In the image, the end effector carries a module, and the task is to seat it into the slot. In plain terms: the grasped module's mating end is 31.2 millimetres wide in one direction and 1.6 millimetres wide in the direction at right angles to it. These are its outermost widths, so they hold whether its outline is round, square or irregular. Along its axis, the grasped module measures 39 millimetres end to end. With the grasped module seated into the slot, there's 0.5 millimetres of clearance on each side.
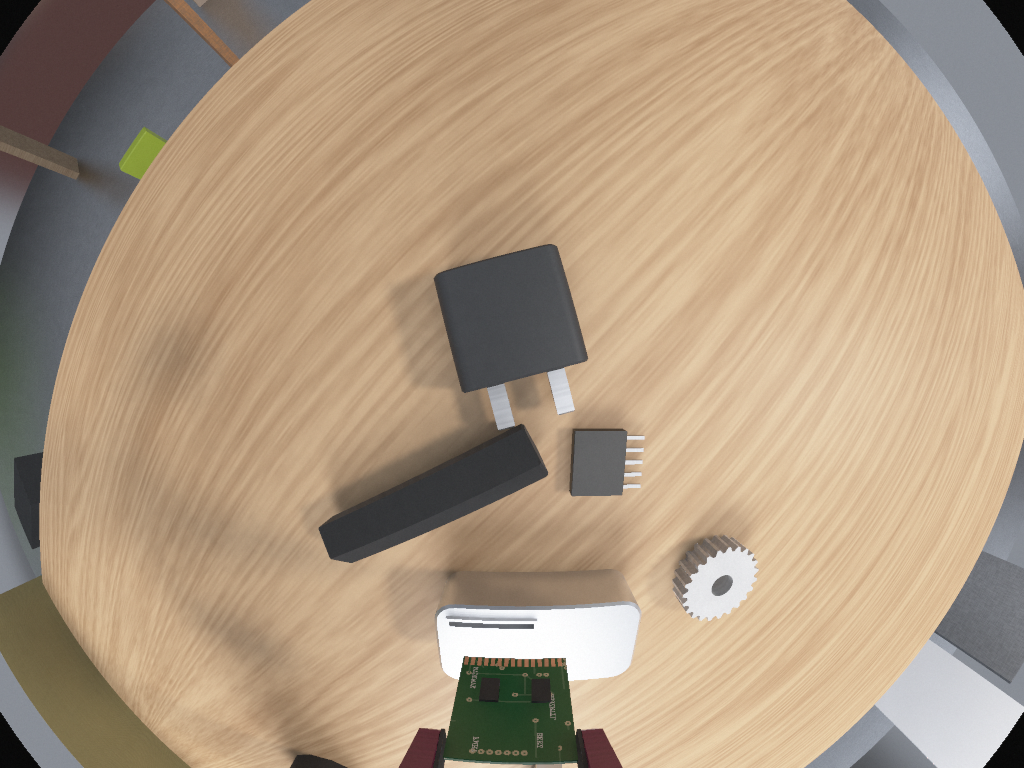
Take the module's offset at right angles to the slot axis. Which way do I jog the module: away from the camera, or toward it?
away
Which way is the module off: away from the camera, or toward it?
toward
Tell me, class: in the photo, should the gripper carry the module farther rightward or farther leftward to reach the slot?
It should carry it farther leftward.
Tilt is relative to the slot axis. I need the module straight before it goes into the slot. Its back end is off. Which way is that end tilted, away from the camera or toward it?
Away from the camera.
